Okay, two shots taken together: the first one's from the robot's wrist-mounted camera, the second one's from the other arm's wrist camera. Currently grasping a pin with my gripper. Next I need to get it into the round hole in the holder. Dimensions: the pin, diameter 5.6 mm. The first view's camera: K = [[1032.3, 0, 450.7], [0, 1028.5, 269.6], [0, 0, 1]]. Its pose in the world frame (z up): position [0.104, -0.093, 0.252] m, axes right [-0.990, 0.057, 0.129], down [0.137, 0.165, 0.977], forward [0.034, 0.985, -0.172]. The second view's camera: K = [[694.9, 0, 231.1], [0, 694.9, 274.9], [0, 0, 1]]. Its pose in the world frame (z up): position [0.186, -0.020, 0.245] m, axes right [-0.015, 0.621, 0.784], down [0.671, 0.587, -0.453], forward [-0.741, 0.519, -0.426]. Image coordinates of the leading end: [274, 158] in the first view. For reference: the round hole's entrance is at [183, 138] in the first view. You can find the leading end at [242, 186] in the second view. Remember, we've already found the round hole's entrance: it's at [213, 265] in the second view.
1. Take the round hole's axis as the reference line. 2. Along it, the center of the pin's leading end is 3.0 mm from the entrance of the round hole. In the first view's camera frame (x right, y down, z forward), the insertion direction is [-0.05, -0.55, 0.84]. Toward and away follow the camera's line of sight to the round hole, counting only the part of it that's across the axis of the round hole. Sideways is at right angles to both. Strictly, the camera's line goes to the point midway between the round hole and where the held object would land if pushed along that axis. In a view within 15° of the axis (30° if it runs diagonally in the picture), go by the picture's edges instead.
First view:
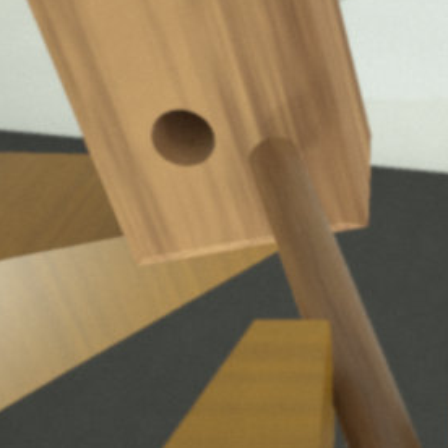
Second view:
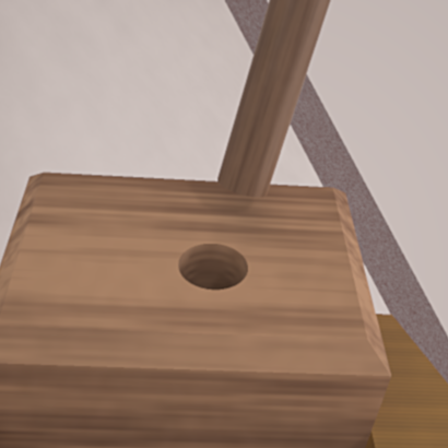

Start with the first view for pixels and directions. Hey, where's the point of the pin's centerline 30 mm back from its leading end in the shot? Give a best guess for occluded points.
[347, 351]
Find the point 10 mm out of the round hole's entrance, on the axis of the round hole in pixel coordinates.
[166, 181]
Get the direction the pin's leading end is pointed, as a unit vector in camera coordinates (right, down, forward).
[-0.33, -0.64, 0.69]
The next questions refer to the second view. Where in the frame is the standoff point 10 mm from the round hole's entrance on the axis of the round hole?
[220, 182]
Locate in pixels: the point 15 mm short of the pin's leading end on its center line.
[285, 45]
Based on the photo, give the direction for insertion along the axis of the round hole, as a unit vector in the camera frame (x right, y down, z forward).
[-0.08, 0.74, 0.67]
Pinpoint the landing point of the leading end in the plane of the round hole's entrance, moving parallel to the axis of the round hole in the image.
[239, 208]
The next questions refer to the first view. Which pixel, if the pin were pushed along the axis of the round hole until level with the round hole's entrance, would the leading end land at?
[276, 146]
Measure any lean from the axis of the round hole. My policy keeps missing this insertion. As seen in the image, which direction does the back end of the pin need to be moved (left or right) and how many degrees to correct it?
Left, 19 degrees
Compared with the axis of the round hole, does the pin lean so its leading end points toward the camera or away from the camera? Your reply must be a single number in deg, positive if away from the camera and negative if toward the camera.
-3
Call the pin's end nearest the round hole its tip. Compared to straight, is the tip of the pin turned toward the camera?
Yes
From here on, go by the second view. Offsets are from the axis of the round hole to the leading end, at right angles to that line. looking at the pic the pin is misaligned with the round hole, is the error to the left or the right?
to the right
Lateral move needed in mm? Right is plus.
-2 mm
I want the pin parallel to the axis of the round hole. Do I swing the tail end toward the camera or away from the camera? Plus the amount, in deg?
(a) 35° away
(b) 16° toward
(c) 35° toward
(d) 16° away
b
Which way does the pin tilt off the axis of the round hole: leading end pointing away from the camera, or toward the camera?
Toward
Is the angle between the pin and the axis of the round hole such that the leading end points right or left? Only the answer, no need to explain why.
Left
